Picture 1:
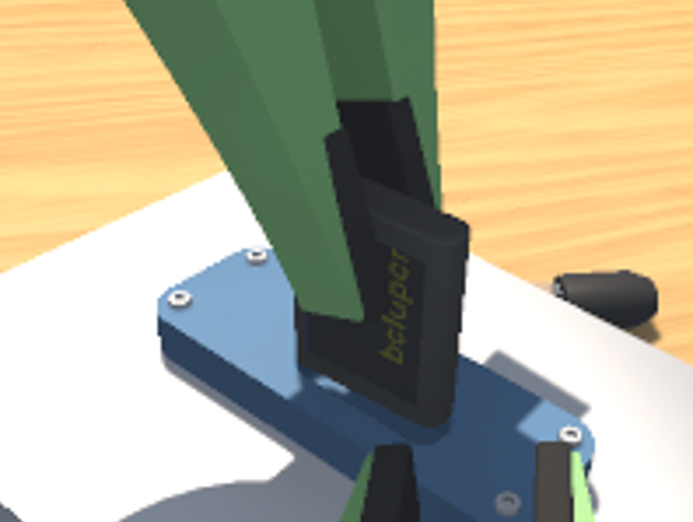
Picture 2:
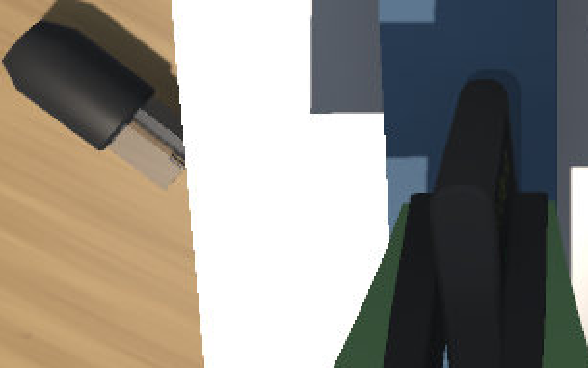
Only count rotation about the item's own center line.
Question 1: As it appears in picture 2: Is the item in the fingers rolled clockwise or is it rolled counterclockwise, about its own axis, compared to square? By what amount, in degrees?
4 degrees counterclockwise
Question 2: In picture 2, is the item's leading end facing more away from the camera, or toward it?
away
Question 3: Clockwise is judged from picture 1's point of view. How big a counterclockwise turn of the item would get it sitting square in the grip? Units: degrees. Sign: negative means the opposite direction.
-4
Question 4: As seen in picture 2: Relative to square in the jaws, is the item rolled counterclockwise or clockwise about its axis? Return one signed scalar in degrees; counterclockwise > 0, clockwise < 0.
4
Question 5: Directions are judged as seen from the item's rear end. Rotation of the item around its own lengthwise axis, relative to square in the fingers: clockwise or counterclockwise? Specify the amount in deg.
4 degrees counterclockwise
